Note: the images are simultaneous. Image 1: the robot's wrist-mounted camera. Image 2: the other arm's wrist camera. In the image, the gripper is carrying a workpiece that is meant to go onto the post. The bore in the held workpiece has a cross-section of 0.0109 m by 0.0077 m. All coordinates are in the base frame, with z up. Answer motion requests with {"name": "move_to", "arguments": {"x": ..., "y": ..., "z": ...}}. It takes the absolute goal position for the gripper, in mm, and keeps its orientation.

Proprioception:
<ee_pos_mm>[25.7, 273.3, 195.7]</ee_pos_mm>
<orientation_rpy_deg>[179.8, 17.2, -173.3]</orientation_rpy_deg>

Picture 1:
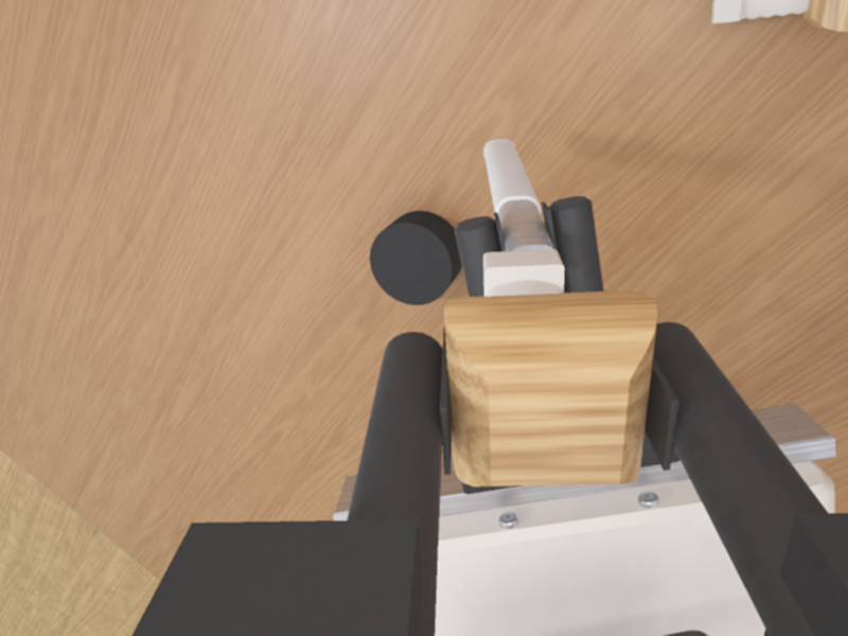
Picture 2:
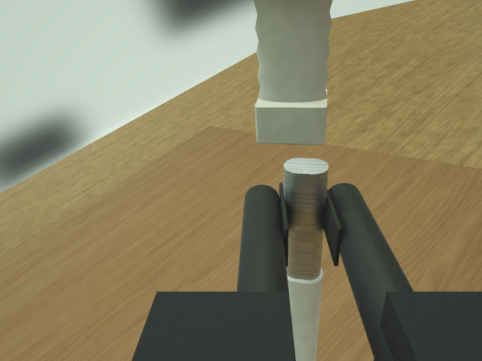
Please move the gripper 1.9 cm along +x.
{"name": "move_to", "arguments": {"x": 44.7, "y": 273.3, "z": 195.7}}
